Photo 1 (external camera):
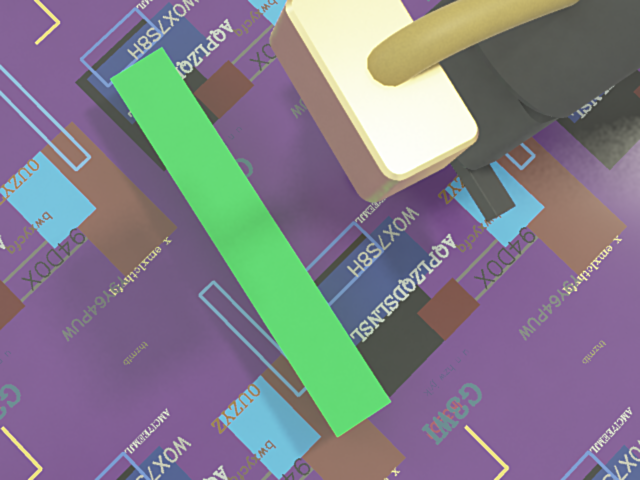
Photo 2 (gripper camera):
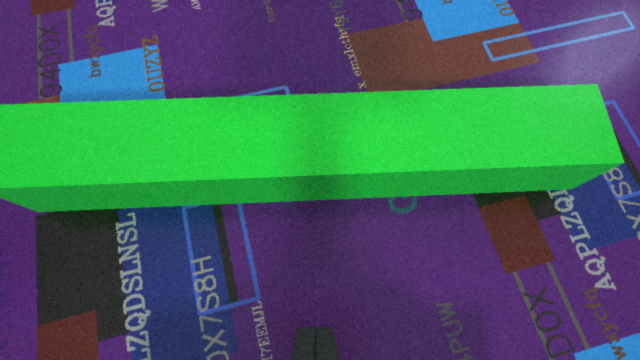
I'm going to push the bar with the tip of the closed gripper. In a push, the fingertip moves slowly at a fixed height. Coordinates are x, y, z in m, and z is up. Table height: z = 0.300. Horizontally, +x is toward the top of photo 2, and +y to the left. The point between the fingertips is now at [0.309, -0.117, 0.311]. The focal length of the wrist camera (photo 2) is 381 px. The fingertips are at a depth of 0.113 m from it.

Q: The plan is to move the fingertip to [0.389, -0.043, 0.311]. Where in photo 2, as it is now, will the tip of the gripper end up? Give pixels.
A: [114, 95]

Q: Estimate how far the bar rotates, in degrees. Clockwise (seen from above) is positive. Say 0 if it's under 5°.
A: 19
